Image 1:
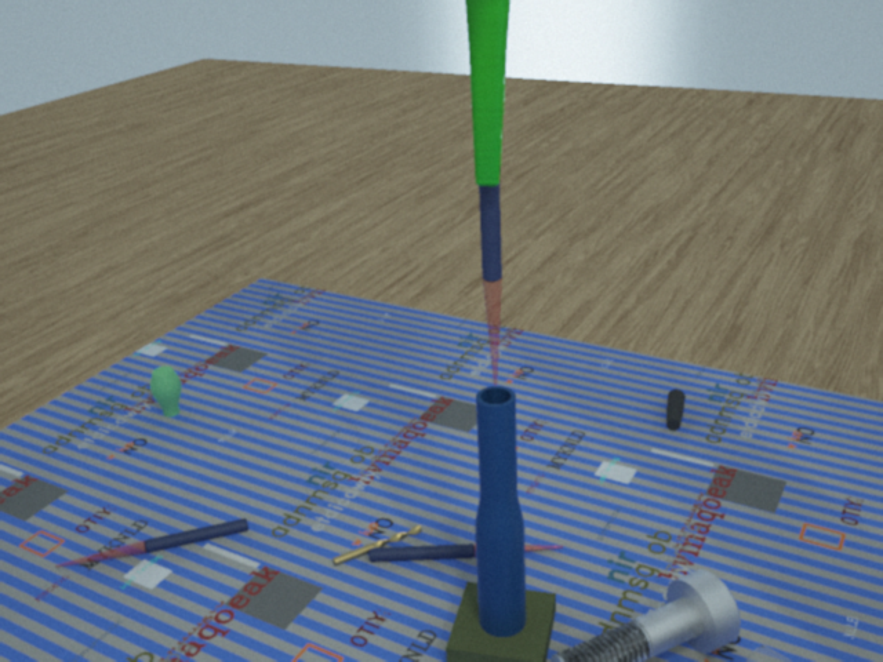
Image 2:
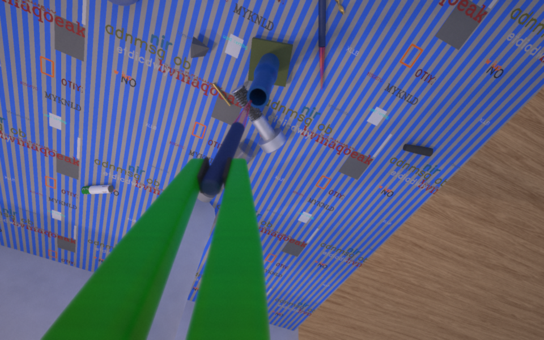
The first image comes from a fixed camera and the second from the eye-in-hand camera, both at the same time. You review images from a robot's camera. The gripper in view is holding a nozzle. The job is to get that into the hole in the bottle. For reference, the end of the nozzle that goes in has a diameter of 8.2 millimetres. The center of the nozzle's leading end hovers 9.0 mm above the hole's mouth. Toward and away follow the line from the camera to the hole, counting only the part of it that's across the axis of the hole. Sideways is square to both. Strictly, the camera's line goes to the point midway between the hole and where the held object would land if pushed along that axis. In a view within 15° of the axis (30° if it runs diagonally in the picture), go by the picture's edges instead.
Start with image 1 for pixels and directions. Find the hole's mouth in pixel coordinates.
(495, 396)
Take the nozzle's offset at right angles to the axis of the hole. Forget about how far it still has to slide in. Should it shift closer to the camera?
No
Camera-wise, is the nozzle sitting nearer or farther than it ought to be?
nearer
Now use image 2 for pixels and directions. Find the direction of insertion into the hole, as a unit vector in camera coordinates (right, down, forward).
[0.05, -0.54, 0.84]
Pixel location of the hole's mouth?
(257, 97)
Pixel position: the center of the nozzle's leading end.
(250, 101)
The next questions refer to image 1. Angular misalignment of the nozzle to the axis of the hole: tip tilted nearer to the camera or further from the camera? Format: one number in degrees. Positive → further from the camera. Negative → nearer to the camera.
+1
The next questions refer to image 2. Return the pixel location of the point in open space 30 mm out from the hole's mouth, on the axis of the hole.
(253, 110)
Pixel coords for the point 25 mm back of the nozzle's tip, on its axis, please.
(245, 112)
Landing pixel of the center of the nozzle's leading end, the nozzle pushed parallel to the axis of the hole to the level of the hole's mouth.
(251, 97)
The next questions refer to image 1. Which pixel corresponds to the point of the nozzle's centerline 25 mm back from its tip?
(493, 335)
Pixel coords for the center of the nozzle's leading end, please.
(495, 384)
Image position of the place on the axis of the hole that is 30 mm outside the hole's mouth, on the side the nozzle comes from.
(493, 337)
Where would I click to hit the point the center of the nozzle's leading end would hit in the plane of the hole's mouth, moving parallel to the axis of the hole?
(496, 401)
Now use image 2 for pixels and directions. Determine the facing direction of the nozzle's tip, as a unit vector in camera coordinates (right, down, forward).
[0.07, -0.54, 0.84]
